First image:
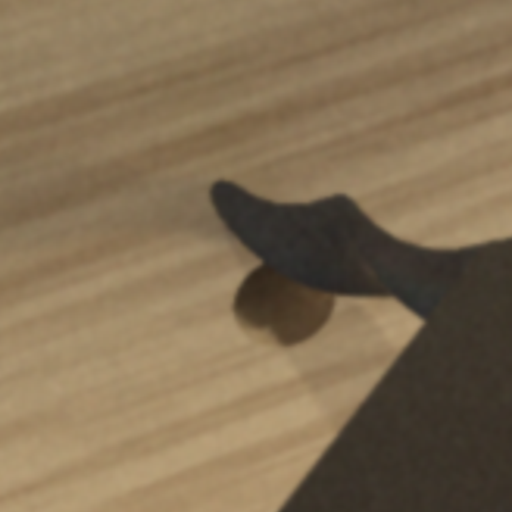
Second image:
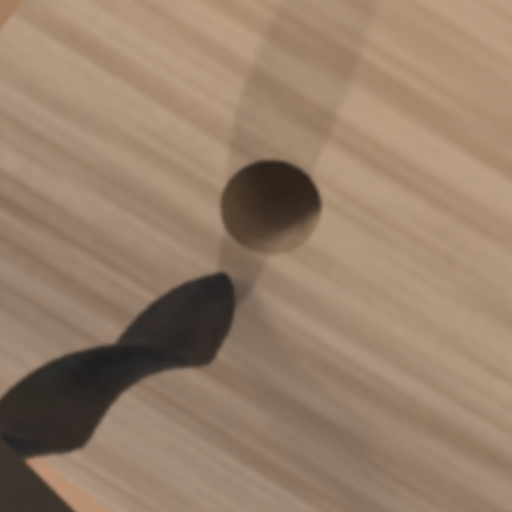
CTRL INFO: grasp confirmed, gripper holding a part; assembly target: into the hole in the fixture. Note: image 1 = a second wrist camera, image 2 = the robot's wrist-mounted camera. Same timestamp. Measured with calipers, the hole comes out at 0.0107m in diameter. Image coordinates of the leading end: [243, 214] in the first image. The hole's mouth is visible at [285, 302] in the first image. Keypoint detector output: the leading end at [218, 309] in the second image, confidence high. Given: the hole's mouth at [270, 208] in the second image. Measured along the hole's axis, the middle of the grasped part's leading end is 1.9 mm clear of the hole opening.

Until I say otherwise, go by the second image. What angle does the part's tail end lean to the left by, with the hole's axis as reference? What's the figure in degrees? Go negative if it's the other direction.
22
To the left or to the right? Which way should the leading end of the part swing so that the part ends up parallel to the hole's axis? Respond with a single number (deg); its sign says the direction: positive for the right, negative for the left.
-22
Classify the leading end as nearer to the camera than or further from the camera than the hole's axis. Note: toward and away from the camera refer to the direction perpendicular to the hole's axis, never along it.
Further
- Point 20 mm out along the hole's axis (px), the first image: [344, 404]
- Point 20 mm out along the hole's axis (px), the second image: [237, 288]
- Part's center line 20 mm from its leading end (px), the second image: [112, 375]
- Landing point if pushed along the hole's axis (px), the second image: [221, 302]
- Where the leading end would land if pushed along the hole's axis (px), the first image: [238, 205]
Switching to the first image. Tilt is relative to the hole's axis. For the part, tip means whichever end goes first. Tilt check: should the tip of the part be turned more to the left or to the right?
right
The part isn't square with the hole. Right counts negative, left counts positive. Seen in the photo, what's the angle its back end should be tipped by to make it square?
22°
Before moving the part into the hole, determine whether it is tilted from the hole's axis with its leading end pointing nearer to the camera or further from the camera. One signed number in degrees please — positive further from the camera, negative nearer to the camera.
5
